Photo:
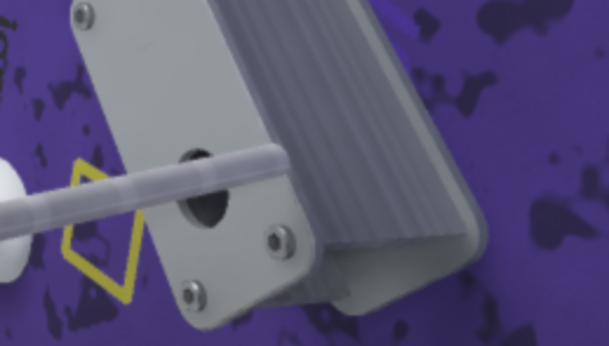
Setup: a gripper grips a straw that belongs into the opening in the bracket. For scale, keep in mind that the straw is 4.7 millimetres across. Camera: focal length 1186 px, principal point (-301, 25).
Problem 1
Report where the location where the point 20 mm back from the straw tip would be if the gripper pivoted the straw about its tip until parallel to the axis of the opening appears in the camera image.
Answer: (154, 166)
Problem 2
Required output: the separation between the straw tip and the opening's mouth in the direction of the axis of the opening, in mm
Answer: 4
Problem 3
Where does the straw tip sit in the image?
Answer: (275, 160)
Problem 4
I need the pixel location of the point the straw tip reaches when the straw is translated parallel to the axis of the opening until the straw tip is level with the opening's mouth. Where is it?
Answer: (297, 159)
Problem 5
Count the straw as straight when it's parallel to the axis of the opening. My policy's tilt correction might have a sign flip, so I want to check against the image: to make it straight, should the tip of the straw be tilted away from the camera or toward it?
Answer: The tip should be tilted toward the camera.
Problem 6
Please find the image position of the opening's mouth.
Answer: (200, 188)
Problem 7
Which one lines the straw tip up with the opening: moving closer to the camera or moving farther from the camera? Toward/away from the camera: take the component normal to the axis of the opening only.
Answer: Farther
